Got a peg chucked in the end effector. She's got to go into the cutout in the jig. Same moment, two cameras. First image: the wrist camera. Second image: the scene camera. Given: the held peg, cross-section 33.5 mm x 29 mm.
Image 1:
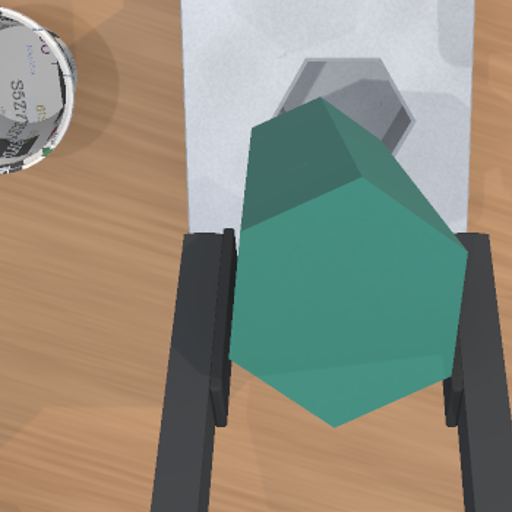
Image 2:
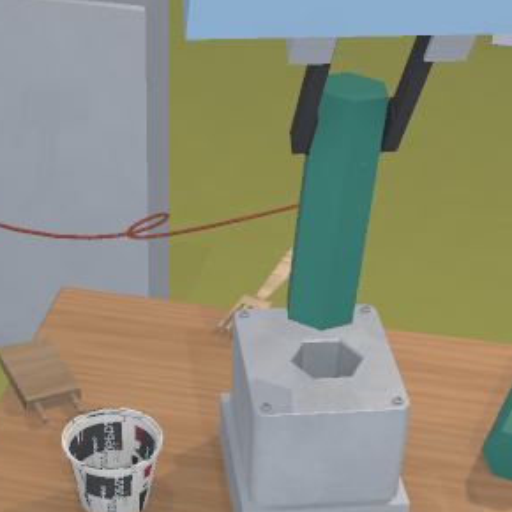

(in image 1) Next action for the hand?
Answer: Swing the peg's rear end 4° left and 3° down in the image, pivoting on its tip. Turn it 24° clockwise, as seen from its rear end. Move the peg 7 mm right and 6 mm up in the image. Then push it straight in.
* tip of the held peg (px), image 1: [312, 171]
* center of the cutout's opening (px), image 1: [342, 121]
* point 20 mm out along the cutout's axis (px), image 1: [343, 136]
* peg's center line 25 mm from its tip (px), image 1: [318, 191]
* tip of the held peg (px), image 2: [318, 312]
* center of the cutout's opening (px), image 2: [326, 358]
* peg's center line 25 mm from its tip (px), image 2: [326, 262]
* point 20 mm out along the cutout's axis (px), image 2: [329, 322]
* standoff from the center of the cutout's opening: 30 mm
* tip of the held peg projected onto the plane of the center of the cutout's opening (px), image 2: [314, 366]
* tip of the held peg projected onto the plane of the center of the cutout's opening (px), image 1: [315, 145]

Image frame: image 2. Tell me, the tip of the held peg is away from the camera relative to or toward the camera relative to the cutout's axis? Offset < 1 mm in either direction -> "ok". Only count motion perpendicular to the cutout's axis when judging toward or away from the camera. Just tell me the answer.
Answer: toward
